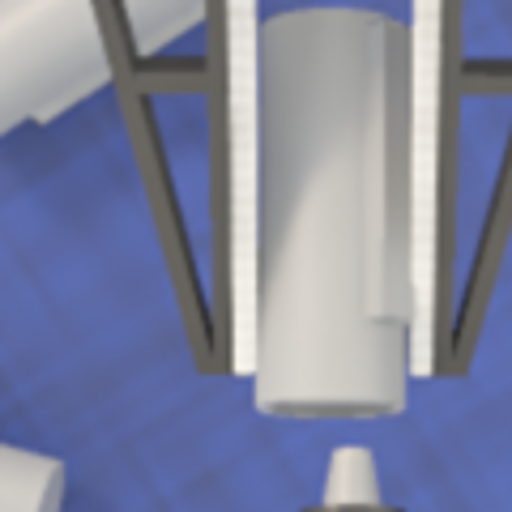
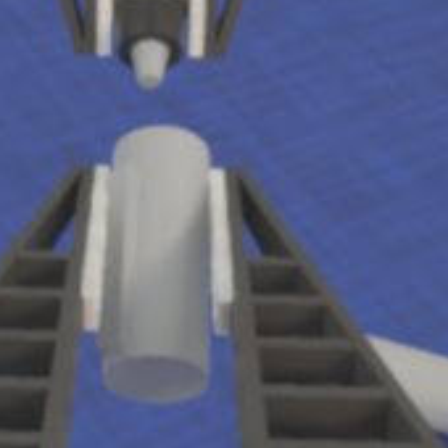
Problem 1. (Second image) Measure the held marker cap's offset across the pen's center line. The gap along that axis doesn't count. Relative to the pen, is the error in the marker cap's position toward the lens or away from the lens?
Away from the lens

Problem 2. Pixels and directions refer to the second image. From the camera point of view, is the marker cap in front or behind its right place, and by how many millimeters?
Behind, 11 mm

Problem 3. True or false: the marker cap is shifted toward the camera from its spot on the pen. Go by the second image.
False

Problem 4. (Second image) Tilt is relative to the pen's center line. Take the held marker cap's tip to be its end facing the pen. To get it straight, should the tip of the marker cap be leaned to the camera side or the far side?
Lean it 2° to the camera side.

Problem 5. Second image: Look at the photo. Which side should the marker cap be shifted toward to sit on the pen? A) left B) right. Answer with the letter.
A
